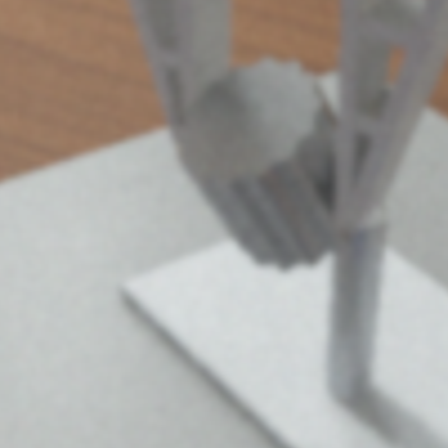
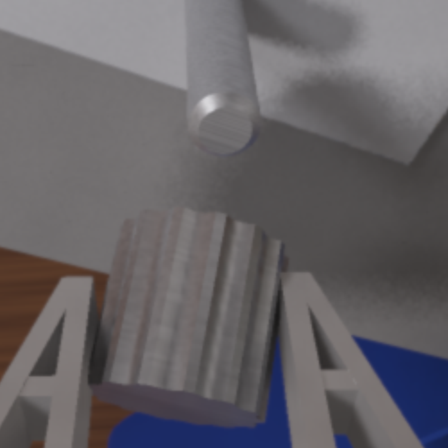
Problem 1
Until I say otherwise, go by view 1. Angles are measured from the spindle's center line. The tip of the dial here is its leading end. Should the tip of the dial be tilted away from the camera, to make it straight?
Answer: No
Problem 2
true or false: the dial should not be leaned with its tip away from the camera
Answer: true
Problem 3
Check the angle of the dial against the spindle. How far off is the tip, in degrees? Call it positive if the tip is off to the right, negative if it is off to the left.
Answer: +22°
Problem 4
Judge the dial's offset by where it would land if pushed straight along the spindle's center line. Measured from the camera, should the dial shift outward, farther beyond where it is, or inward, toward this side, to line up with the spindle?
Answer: Outward
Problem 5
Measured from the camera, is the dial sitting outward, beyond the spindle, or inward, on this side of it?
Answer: Inward
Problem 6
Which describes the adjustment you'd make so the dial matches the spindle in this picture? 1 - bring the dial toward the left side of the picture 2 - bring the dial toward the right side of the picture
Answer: 2
